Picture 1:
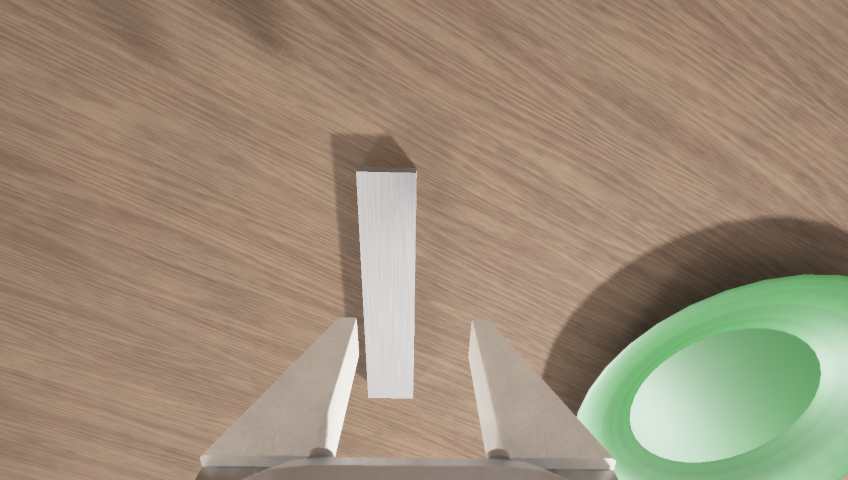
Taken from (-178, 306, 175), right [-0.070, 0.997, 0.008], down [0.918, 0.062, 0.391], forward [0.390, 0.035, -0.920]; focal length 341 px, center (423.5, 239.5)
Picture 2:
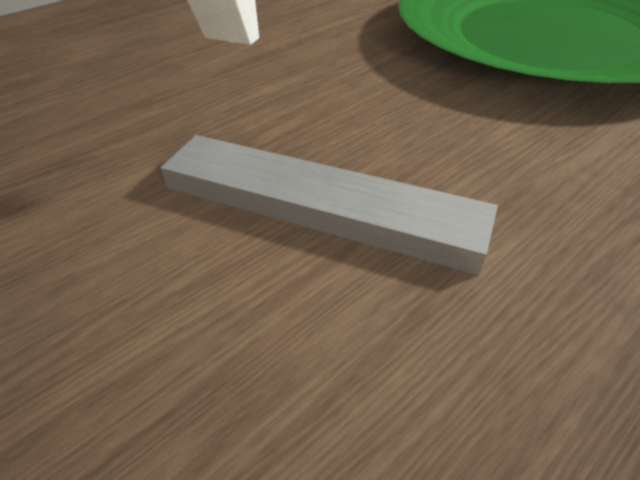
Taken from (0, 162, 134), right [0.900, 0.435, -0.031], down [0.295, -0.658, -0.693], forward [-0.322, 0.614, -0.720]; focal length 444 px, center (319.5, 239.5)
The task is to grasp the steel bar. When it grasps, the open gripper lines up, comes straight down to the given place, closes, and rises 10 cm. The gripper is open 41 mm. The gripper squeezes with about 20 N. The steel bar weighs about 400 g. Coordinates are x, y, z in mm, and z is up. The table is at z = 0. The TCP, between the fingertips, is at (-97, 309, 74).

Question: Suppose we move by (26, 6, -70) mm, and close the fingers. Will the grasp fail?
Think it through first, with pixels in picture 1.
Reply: Open fingertips: (389, 295) and (459, 296)
Their height above the table: 4 mm
Way in: a finger hits the steel bar at (379, 313).
Answer: Yes

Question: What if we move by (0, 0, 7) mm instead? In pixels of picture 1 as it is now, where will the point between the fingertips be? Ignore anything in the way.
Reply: (413, 351)

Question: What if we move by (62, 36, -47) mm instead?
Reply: (472, 374)

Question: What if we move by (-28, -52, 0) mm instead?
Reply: (260, 259)

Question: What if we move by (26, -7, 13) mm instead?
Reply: (388, 417)

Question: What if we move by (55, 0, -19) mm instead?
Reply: (408, 403)

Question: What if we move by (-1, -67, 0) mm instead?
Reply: (228, 325)
